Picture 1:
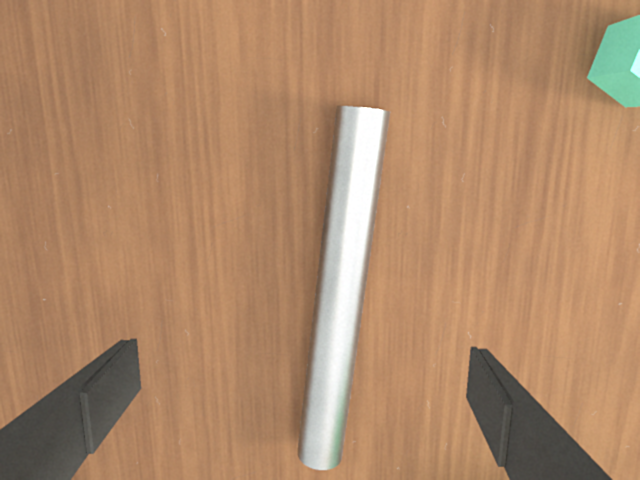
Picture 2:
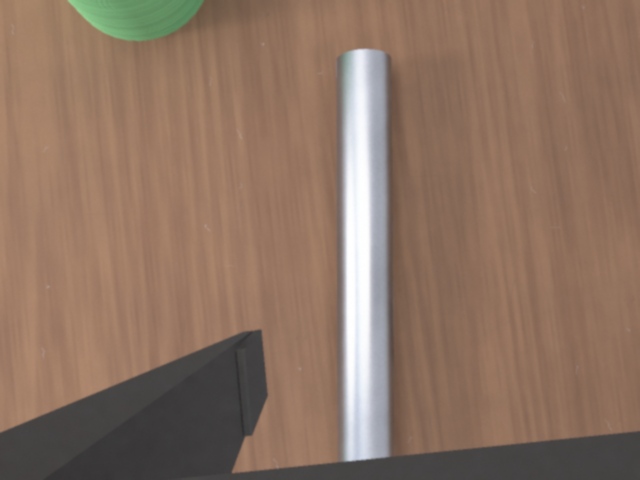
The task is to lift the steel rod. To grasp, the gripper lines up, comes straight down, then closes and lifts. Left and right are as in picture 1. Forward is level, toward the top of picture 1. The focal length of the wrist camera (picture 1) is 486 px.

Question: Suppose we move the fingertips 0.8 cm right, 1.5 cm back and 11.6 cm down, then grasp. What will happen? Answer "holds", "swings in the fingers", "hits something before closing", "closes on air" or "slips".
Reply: holds
